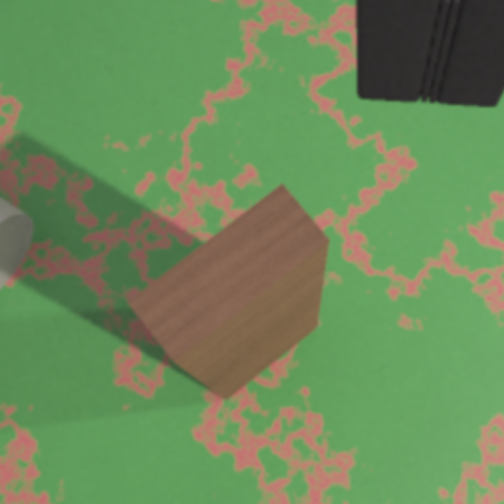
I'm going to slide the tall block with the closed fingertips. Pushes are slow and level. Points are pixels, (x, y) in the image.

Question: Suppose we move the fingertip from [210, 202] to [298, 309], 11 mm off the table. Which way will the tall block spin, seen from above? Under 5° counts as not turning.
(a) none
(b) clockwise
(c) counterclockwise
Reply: b
